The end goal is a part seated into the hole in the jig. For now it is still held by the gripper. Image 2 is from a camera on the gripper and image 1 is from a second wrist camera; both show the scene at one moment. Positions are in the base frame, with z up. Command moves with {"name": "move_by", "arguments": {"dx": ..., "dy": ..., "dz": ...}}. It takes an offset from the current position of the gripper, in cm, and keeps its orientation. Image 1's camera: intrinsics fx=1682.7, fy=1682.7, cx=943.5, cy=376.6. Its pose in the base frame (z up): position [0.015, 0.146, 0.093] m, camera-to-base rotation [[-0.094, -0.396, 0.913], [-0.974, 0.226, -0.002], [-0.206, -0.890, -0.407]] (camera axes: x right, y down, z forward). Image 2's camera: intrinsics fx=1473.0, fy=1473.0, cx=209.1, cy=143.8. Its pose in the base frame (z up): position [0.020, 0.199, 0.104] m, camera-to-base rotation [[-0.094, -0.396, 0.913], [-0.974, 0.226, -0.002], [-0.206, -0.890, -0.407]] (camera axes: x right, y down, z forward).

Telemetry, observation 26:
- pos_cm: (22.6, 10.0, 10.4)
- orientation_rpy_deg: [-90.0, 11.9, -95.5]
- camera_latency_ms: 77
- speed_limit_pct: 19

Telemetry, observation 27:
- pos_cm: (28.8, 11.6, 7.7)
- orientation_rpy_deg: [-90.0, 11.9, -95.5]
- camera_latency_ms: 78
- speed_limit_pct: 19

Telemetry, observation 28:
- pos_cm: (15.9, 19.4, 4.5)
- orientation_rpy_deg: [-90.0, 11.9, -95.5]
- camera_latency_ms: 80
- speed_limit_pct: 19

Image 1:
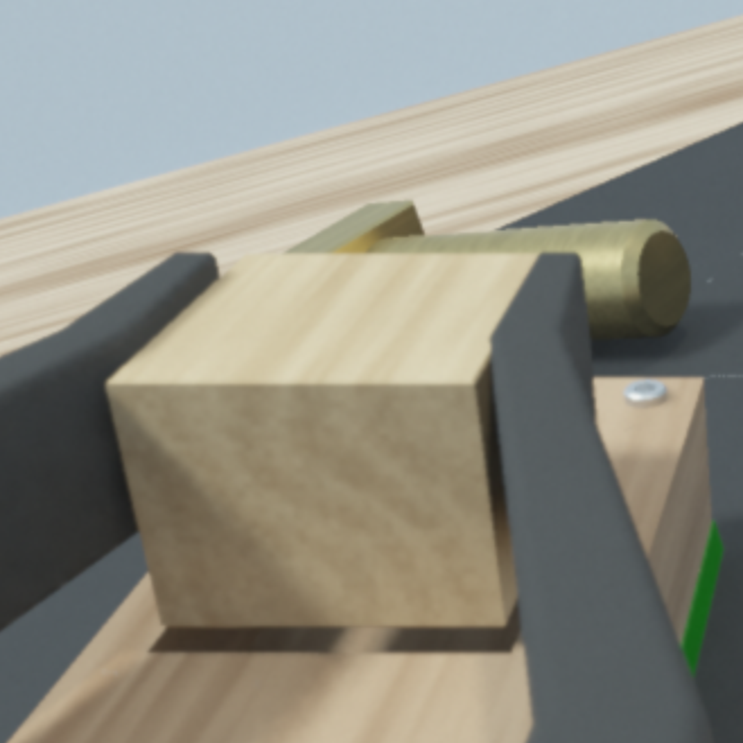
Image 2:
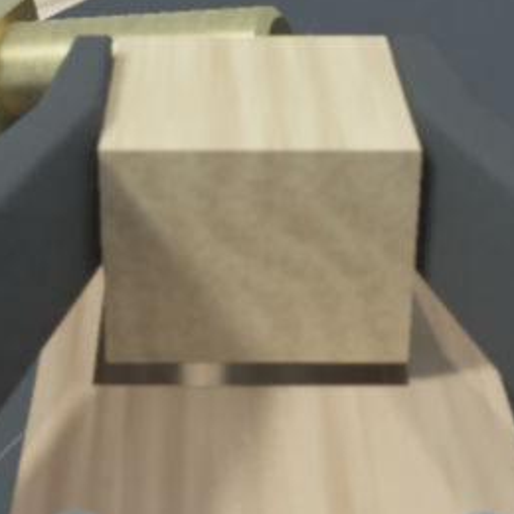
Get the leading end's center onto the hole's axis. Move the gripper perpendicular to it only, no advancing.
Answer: {"name": "move_by", "arguments": {"dx": 0.1, "dy": 0.0, "dz": 0.0}}
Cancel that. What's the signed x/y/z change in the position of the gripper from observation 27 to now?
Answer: (-12.9, 7.8, -3.2)
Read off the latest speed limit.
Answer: 19%
